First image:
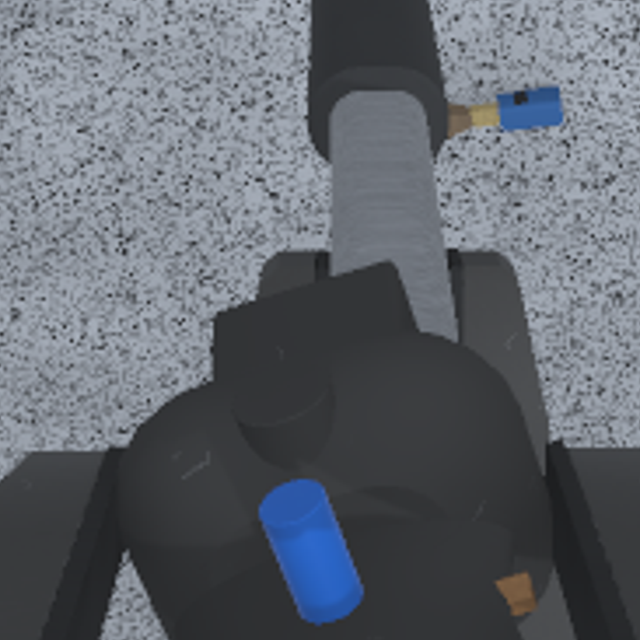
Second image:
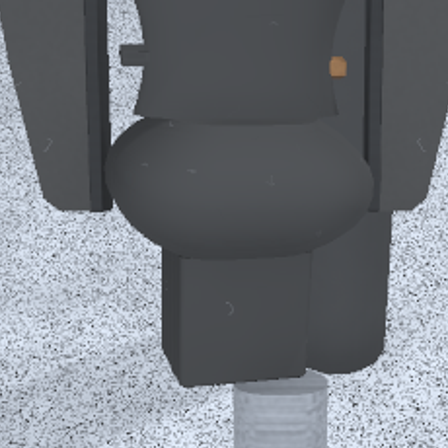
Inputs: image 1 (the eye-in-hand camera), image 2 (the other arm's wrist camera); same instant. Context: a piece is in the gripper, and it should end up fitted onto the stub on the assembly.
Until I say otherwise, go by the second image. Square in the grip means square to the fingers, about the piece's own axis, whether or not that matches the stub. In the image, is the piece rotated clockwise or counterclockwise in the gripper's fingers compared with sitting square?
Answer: counterclockwise
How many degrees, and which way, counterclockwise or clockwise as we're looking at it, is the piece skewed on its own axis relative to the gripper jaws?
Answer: 17 degrees counterclockwise
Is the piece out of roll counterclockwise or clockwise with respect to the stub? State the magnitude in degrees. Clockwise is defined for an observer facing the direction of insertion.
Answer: Counterclockwise, 17°
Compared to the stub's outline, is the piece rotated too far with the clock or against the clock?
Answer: against
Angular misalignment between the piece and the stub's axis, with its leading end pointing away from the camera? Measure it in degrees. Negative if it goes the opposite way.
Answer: 3
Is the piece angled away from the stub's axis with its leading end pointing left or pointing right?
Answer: Left
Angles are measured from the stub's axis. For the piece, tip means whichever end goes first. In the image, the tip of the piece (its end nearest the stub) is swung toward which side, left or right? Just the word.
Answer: left
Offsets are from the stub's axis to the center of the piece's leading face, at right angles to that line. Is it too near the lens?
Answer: No
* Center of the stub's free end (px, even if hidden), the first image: [397, 390]
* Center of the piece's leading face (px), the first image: [325, 346]
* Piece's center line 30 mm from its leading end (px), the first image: [343, 580]
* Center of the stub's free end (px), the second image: [280, 381]
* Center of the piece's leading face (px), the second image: [231, 362]
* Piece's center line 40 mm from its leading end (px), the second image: [240, 29]
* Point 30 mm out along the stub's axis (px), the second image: [280, 131]
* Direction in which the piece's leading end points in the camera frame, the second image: [-0.04, 0.92, 0.39]
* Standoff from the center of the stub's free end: 0.7 mm
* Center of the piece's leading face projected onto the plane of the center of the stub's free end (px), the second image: [232, 367]
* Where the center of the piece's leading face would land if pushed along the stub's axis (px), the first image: [325, 342]
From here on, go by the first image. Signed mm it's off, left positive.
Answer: 6.0 mm
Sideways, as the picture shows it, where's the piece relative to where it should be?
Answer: Too far left
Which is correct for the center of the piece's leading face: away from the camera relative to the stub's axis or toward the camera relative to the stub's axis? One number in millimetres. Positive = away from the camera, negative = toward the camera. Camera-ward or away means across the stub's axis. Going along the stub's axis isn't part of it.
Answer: -4.9
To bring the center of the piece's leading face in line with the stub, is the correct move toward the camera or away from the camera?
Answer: Away
